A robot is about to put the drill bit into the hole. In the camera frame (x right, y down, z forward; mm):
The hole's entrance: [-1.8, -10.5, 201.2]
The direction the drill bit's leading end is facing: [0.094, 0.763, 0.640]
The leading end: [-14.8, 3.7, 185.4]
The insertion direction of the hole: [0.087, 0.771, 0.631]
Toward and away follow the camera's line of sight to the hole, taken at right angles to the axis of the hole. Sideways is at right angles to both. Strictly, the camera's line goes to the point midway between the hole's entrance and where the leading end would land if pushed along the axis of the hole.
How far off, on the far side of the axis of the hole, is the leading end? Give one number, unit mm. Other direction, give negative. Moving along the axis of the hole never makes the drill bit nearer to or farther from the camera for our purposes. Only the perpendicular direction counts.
-20

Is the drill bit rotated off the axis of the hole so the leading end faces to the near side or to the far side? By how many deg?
far side, 0.6 degrees

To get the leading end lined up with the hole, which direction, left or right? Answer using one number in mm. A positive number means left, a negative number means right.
-16

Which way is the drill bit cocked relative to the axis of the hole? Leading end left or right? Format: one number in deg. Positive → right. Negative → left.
0.5
